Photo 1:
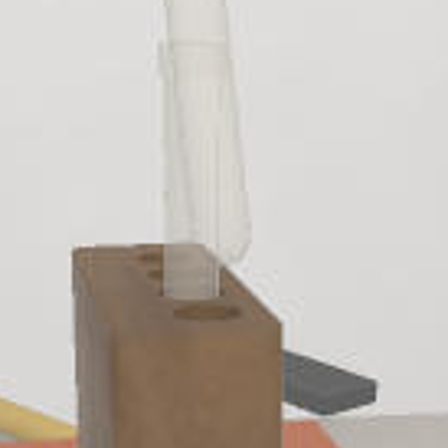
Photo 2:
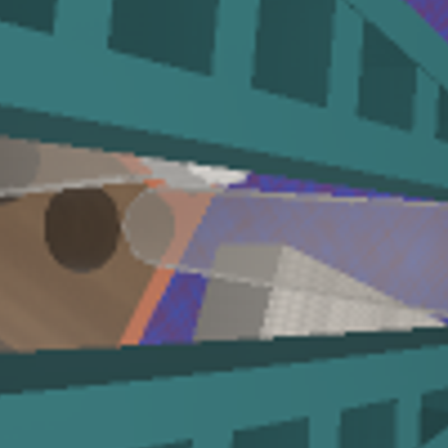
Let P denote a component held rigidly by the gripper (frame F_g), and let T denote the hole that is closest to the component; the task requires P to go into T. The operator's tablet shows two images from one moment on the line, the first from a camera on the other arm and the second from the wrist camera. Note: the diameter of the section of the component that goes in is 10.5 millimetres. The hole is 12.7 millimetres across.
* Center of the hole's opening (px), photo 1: (207, 312)
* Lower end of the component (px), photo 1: (225, 264)
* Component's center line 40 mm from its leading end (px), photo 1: (199, 37)
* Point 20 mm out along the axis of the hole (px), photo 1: (208, 202)
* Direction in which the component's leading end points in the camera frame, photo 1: [0.09, 0.96, 0.25]
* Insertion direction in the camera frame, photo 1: [-0.04, 0.97, 0.23]
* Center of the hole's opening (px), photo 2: (82, 226)
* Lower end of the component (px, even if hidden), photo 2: (144, 223)
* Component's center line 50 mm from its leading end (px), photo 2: (401, 254)
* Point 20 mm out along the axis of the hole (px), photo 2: (165, 222)
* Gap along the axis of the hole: 9.4 mm
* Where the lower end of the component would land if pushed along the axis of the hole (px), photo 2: (107, 225)
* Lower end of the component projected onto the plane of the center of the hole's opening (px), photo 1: (224, 316)
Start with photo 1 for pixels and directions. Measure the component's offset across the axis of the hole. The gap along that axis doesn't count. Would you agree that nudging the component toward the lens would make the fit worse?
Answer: Yes
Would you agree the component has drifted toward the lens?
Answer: Yes
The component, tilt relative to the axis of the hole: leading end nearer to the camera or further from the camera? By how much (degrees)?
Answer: 0 deg
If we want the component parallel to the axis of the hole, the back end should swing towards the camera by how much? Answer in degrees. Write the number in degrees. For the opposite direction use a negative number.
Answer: 0
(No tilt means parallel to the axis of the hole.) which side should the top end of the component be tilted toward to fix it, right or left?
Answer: right
